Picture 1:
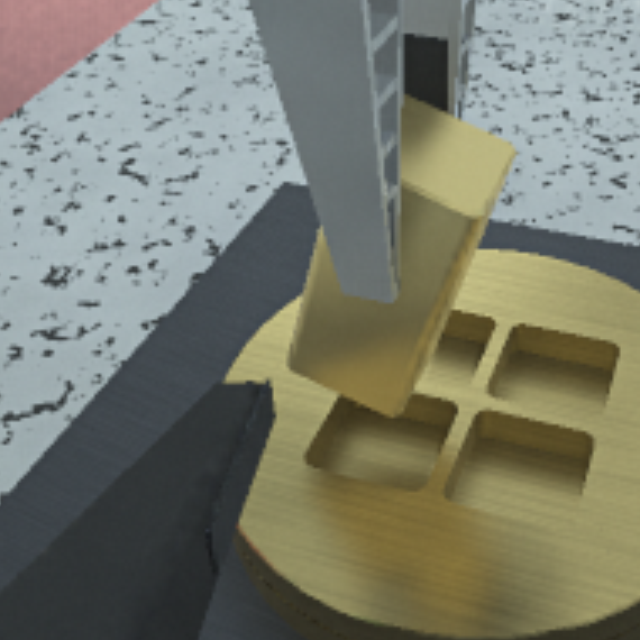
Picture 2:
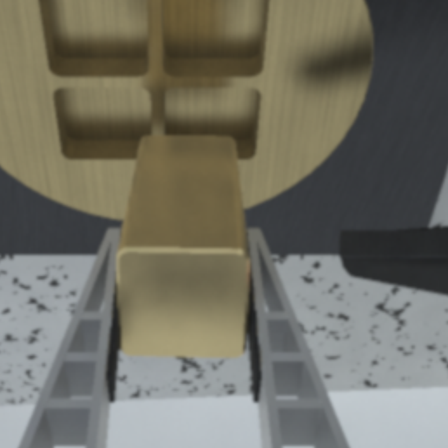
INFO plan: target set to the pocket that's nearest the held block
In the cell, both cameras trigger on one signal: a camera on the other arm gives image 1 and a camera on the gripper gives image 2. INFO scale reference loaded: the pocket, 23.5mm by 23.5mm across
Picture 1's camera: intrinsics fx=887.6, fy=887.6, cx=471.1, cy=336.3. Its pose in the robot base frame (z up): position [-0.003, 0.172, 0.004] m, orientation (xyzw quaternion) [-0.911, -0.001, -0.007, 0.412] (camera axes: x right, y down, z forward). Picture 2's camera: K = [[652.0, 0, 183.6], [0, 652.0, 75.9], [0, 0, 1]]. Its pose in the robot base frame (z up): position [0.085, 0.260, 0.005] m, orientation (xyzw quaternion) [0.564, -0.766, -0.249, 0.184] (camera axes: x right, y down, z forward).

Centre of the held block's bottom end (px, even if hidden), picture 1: (363, 355)
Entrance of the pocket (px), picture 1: (383, 432)
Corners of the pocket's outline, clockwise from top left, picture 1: (349, 377), (462, 403), (421, 495), (298, 463)
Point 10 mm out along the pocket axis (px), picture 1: (380, 394)
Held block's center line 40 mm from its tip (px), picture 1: (421, 183)
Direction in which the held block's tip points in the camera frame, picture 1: [-0.30, 0.67, 0.68]
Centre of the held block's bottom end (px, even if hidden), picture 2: (187, 177)
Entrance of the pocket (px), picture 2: (211, 125)
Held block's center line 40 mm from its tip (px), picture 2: (183, 282)
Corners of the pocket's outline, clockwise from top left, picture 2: (163, 87), (262, 87), (255, 160), (165, 160)
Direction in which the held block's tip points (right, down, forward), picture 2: [0.02, -0.32, 0.95]
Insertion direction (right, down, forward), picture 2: [0.00, -0.59, 0.81]
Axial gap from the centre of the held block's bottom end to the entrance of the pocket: 13 mm
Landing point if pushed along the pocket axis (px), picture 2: (187, 141)
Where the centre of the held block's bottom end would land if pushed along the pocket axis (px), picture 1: (367, 404)

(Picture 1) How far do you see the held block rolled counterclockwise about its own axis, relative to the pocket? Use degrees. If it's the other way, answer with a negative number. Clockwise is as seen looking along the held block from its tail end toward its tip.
0

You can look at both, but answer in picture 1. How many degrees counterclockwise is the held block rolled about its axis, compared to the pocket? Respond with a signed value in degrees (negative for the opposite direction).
0

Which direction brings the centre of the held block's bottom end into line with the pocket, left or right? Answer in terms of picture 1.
Right

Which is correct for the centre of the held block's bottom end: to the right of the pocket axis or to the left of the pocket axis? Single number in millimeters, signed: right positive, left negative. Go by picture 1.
-2

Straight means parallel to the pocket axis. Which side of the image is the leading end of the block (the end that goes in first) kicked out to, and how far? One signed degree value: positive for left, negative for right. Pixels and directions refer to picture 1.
16°

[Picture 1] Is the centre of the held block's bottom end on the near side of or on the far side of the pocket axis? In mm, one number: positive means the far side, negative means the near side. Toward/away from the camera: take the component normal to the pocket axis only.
+8

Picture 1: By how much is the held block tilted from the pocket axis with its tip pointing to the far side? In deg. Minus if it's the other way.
+6

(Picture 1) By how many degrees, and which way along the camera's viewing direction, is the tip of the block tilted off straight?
6° away from the camera

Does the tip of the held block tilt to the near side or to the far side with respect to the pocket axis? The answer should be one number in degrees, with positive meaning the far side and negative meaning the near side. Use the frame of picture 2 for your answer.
+17

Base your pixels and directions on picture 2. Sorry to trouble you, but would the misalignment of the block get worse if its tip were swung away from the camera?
Yes

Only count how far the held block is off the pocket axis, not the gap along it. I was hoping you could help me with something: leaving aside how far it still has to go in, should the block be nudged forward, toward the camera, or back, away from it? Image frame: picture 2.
forward

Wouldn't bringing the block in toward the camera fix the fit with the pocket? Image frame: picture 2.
Yes

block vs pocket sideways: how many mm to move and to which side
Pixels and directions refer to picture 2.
6 mm, right

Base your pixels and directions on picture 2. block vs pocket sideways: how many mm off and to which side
6 mm, left
